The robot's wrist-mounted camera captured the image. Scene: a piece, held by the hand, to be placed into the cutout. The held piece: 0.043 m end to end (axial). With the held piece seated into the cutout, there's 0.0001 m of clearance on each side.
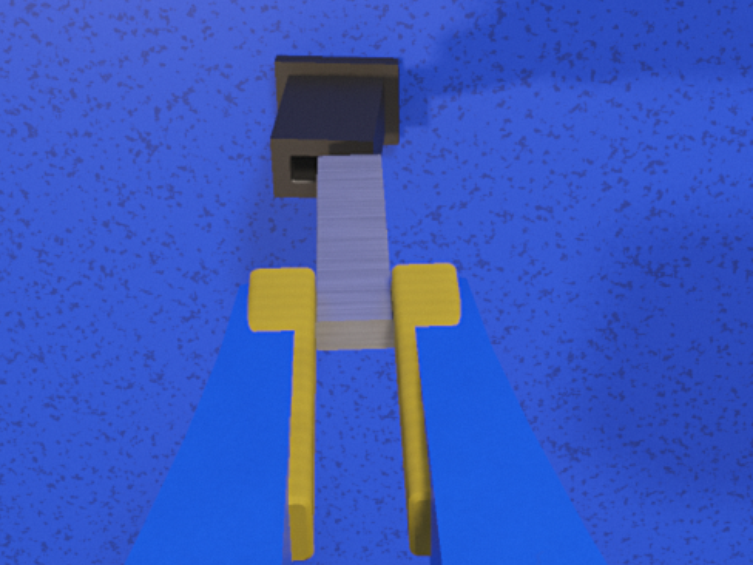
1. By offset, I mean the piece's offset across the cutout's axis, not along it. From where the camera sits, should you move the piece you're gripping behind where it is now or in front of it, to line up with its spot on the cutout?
Behind
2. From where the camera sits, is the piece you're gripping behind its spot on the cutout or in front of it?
In front
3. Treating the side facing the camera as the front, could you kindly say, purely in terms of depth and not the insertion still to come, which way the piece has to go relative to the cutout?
Toward the back
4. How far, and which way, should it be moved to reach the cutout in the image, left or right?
3.6 mm left
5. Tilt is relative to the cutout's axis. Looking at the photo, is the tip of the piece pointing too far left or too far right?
It's pointing too far left.
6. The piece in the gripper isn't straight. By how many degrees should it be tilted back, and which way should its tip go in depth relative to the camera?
6°, tip toward the camera
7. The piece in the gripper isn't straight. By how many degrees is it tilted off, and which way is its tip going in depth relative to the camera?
6°, tip away from the camera
